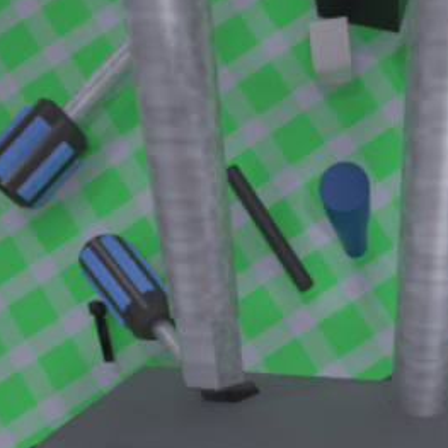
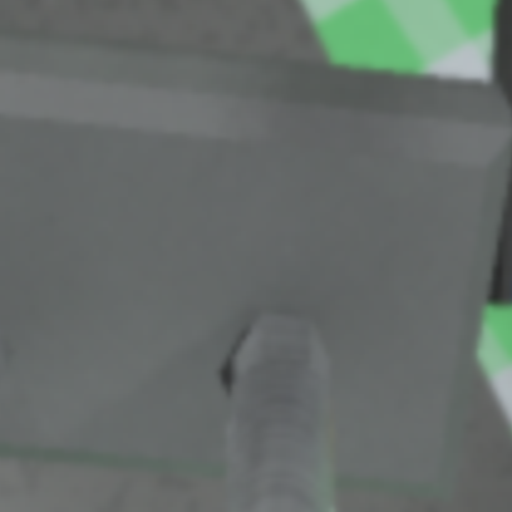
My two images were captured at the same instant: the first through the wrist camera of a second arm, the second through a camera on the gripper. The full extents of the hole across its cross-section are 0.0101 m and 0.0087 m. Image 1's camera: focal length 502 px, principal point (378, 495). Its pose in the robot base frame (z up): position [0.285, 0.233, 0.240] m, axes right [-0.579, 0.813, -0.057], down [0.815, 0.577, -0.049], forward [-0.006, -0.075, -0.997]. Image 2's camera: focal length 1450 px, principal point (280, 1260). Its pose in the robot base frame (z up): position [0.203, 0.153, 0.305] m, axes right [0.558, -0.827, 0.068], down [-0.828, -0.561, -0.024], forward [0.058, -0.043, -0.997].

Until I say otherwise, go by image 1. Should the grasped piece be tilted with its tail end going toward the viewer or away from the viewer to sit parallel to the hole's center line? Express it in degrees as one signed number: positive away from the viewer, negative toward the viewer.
-4.9

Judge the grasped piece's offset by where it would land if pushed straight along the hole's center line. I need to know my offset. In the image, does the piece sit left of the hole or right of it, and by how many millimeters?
Left of it, 2.2 mm

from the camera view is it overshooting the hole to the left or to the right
to the left

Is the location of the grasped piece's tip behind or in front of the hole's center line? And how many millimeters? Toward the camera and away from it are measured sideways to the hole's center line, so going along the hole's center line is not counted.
in front, 2.0 mm
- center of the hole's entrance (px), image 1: (230, 390)
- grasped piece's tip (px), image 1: (214, 383)
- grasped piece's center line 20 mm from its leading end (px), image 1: (196, 237)
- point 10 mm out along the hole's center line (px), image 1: (220, 327)
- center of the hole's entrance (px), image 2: (268, 378)
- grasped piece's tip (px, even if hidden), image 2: (282, 358)
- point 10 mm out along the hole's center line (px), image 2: (267, 419)
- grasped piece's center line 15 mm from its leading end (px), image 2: (281, 438)
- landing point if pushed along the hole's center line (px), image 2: (282, 349)
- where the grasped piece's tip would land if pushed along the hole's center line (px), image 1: (216, 397)

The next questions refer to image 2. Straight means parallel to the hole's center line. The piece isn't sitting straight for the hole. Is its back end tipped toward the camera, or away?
Away

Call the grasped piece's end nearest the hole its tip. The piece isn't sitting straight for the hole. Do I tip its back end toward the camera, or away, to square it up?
Toward
